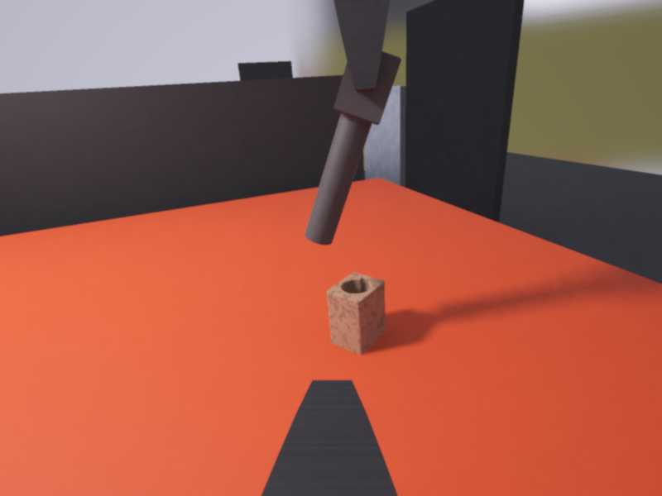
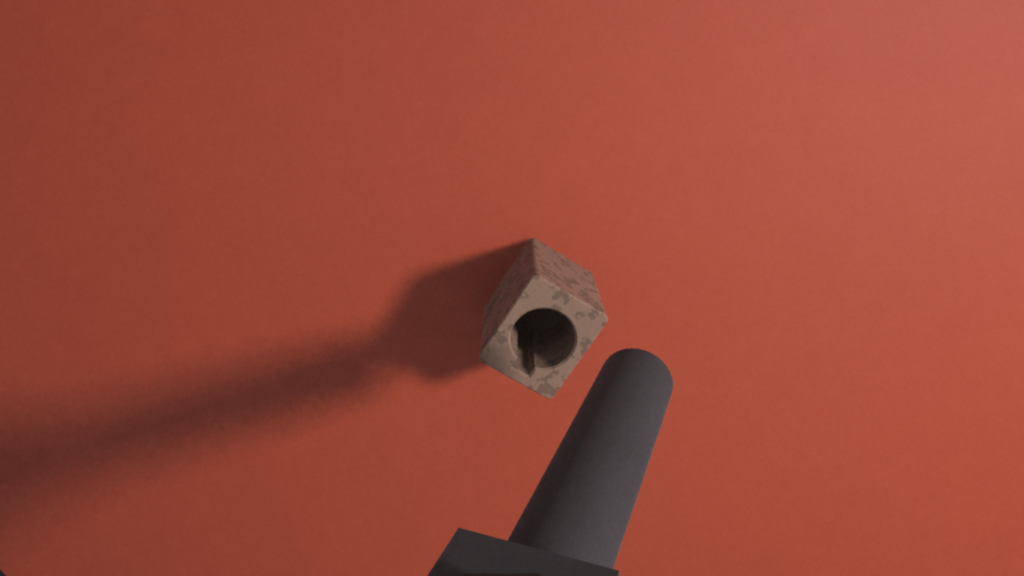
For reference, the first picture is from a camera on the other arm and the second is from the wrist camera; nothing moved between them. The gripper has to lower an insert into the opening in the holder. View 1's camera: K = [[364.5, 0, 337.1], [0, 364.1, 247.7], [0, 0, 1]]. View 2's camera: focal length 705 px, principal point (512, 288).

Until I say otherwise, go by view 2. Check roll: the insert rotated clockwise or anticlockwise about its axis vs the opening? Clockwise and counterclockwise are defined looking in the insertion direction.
Anticlockwise
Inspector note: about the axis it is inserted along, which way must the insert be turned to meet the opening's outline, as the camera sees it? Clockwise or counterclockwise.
clockwise
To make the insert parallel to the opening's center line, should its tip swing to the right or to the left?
Left
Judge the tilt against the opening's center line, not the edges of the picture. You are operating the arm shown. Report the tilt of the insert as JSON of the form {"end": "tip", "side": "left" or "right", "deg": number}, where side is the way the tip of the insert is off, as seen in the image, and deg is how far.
{"end": "tip", "side": "right", "deg": 21}
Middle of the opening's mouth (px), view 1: (356, 285)
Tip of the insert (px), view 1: (318, 239)
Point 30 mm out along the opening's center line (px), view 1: (353, 241)
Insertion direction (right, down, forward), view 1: [0.06, 0.92, 0.39]
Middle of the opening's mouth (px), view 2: (542, 339)
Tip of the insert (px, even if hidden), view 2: (636, 379)
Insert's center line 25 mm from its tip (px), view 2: (611, 438)
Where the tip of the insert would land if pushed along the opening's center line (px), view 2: (616, 324)
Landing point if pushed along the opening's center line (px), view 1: (322, 289)
